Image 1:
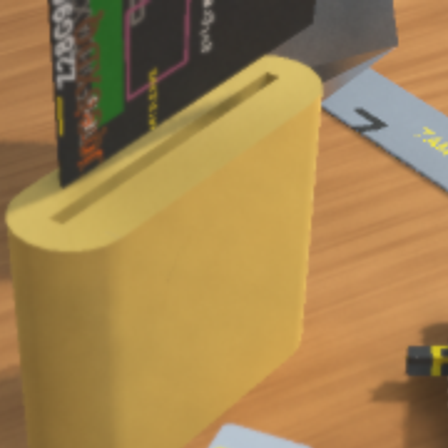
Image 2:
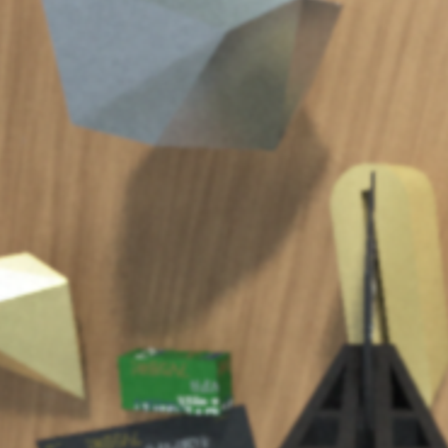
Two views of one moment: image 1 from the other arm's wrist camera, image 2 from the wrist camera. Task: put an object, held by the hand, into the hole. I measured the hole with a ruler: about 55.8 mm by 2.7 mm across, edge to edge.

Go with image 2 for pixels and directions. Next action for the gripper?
Swing the object's tail end 11° to the left and 9° toward the top of the picture, pivoting on its tip. Twist it 9° anticlockwise, as seen from its tail end. Shift the object 1.1 mm to the right and 5.4 mm toward the bottom of the picture. Then slide it straight in.
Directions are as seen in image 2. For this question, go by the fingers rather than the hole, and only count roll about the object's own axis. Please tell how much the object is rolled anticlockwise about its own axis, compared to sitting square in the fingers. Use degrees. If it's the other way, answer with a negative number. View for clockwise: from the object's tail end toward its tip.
0
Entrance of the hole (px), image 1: [170, 143]
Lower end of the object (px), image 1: [190, 103]
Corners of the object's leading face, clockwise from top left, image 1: [66, 182], [303, 25], [307, 28], [70, 185]
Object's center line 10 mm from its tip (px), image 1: [192, 50]
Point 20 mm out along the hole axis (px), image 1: [170, 16]
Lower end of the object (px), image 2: [372, 282]
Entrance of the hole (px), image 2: [379, 301]
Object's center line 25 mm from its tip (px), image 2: [371, 315]
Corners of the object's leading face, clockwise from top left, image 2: [371, 176], [375, 176], [373, 377], [369, 377]
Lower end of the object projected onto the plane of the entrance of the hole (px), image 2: [375, 280]
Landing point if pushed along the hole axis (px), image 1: [190, 128]
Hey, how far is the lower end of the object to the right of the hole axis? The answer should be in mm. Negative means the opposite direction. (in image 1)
3.1
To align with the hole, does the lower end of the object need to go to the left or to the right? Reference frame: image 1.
Left
